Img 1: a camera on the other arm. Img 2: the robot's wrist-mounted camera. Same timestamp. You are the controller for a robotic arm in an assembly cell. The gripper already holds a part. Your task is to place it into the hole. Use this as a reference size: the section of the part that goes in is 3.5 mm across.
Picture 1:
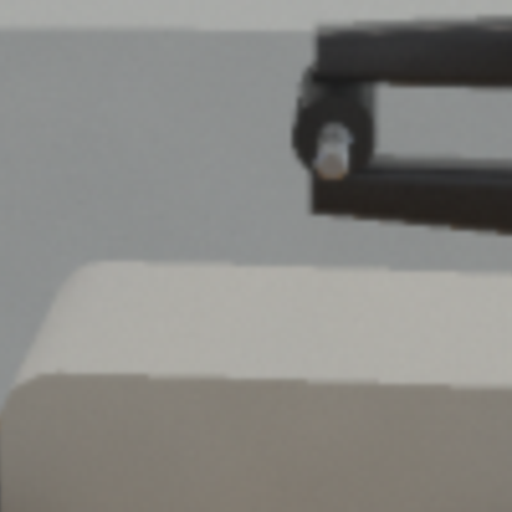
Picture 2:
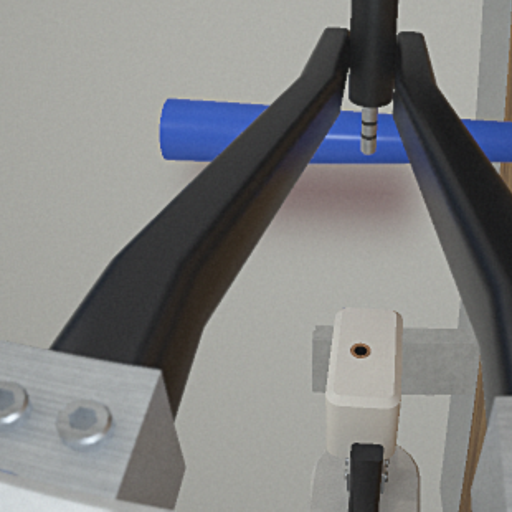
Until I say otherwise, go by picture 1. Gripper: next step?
It's lined up and straight, so slide it straight in.

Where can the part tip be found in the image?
[331, 165]

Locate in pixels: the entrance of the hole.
[310, 366]

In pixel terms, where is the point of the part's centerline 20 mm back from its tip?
[335, 126]

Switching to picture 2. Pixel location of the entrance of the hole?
[360, 350]

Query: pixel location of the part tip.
[368, 152]

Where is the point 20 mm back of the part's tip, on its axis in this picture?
[371, 72]

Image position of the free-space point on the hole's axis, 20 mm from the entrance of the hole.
[362, 301]

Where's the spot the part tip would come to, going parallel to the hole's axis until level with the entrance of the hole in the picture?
[360, 350]

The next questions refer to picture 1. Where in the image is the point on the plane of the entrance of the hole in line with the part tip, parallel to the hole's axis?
[311, 364]

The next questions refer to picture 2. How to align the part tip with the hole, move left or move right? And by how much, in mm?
0.1 mm right

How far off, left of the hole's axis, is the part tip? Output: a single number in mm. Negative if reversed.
0.1

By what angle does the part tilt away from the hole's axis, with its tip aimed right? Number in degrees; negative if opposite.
0
